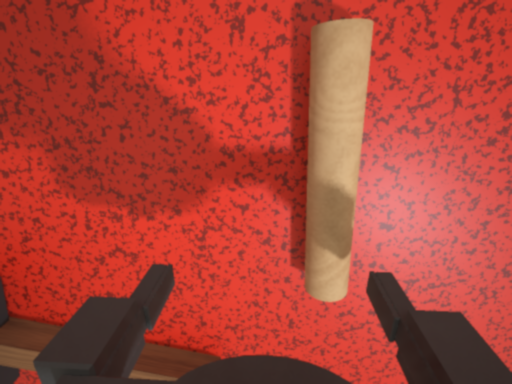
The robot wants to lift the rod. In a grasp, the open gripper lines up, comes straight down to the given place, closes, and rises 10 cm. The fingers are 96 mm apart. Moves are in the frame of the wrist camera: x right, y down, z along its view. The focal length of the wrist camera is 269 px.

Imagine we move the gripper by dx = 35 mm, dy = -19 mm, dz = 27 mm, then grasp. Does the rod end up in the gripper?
Yes

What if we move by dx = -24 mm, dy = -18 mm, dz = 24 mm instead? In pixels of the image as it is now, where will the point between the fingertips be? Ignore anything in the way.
(226, 233)

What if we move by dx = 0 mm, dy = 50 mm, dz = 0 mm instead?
(268, 377)

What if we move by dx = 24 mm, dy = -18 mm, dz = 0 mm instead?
(317, 241)

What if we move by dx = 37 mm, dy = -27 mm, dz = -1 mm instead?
(343, 222)

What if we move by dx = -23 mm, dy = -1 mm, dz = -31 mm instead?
(213, 300)

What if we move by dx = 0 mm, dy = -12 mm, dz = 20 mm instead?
(267, 246)
